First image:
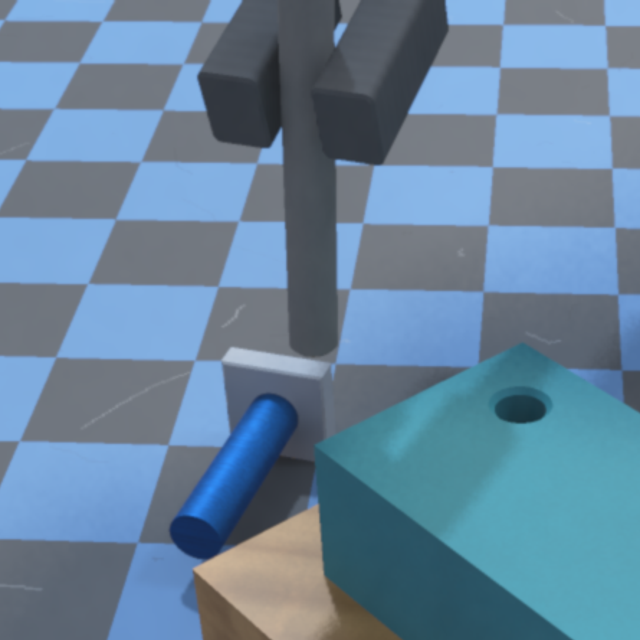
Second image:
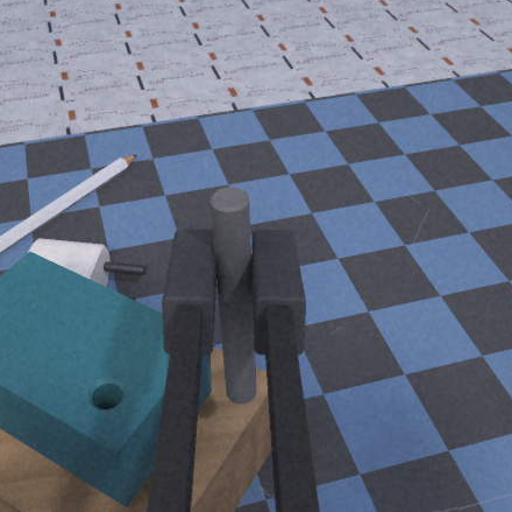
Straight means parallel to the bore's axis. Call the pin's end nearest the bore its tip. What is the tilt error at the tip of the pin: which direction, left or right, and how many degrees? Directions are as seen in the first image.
Left, 2°

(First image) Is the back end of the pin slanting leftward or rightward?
It slants rightward.

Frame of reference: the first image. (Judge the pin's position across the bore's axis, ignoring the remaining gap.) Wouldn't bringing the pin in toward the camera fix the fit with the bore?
Yes

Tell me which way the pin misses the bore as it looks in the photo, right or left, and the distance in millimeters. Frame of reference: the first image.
Left, 33.3 millimeters

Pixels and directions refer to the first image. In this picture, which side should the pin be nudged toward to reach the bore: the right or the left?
It should be nudged toward the right.
